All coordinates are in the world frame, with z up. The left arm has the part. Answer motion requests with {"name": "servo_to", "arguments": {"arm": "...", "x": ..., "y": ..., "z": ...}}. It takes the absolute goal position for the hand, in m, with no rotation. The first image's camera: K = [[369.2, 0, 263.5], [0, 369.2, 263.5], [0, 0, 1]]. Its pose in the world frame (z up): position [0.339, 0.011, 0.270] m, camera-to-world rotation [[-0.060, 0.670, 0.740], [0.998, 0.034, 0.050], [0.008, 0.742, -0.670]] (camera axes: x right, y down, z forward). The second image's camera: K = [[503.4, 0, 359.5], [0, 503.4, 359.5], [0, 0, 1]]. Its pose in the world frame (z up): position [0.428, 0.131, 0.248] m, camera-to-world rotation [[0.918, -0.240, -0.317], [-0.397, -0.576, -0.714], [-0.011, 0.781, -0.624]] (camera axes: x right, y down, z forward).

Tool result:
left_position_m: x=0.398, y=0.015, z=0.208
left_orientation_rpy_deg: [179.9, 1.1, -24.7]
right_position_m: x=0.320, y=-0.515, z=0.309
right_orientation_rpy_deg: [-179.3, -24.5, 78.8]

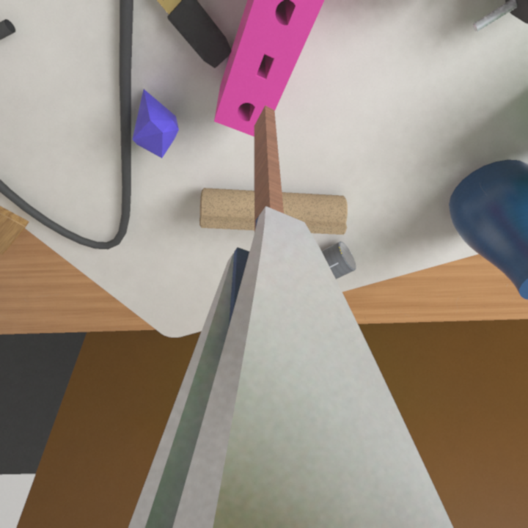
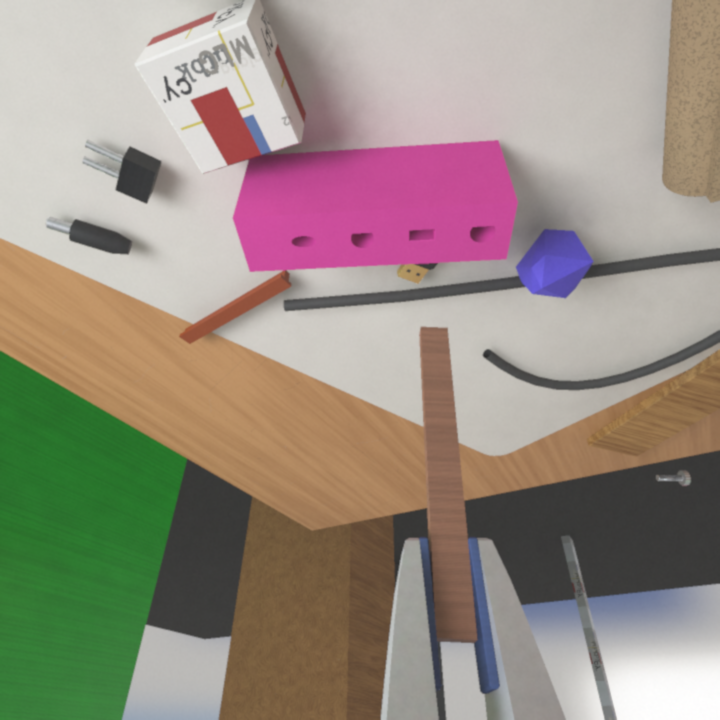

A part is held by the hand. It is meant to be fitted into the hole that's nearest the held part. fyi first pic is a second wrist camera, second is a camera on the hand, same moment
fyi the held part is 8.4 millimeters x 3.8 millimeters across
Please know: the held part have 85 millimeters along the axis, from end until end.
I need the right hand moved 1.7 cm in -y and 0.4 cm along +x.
{"name": "servo_to", "arguments": {"arm": "right", "x": 0.324, "y": -0.532, "z": 0.309}}
